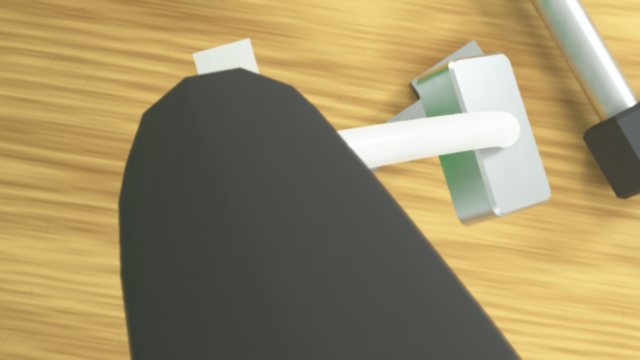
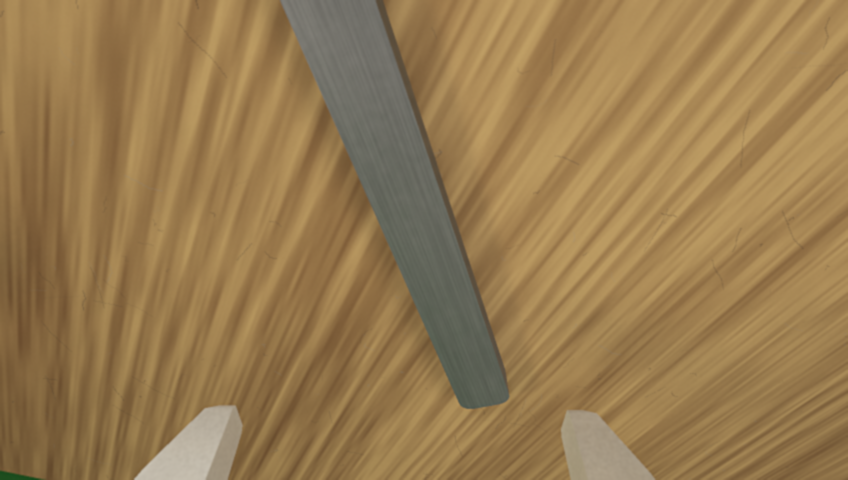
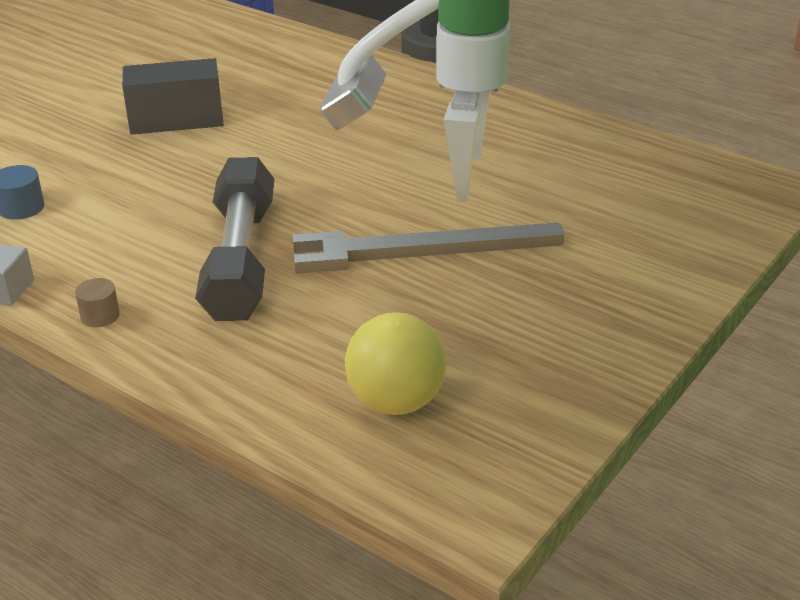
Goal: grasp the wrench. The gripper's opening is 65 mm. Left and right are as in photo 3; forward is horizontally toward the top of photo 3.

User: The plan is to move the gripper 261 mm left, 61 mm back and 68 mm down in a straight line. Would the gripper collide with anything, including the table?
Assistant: Yes
